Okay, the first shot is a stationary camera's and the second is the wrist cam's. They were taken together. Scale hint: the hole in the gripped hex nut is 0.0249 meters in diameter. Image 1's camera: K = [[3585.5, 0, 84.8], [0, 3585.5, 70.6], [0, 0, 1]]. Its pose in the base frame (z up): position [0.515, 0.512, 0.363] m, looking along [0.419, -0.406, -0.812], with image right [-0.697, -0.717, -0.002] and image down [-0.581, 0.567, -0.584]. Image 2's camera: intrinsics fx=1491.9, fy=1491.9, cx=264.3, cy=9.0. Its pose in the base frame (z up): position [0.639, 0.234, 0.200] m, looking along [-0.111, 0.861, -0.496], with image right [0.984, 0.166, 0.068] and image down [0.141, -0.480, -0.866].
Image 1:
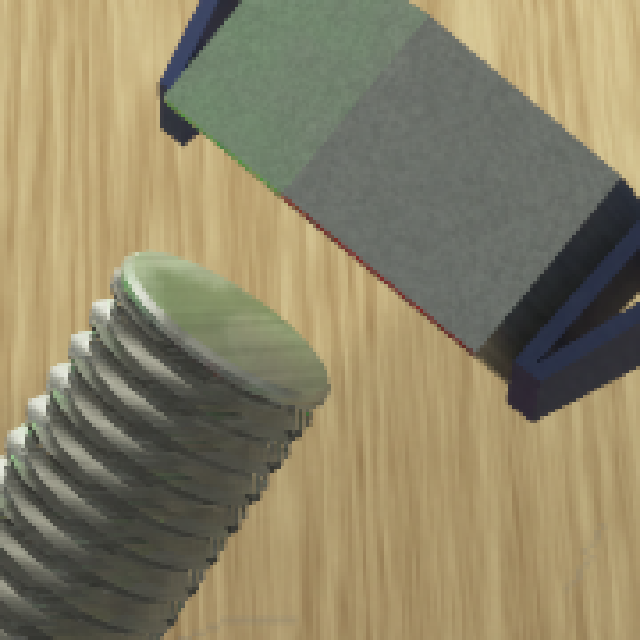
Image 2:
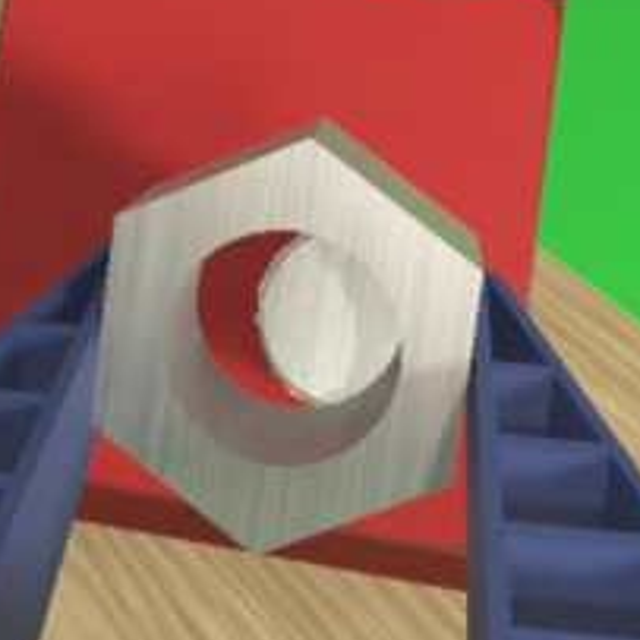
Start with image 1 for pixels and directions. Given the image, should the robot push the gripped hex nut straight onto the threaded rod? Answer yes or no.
No. Tilt the gripped hex nut's rear end 6° left and 15° closer to the camera, pivoting on its leading end. Shift the gripped hex nut 5 mm left and 2 mm farther from the camera. Then slide it straight on.
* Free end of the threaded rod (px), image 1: (230, 320)
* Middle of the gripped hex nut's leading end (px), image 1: (345, 251)
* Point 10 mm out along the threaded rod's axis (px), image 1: (287, 235)
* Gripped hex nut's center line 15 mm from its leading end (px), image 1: (448, 126)
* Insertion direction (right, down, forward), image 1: [-0.52, 0.81, 0.26]
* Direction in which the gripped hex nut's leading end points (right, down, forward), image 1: [-0.64, 0.77, 0.00]
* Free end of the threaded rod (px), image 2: (349, 316)
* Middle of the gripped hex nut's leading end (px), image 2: (300, 303)
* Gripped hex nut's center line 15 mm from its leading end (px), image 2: (287, 335)
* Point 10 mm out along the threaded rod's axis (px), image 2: (348, 312)
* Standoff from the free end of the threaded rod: 12 mm
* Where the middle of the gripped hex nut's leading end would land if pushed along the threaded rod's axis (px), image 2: (305, 308)
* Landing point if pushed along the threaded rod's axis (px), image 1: (273, 357)

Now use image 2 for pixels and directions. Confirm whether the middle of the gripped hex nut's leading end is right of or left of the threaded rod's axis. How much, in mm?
6 mm left

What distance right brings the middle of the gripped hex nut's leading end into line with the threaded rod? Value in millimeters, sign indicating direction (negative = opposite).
6

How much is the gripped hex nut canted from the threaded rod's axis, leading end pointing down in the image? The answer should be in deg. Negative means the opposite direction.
-16
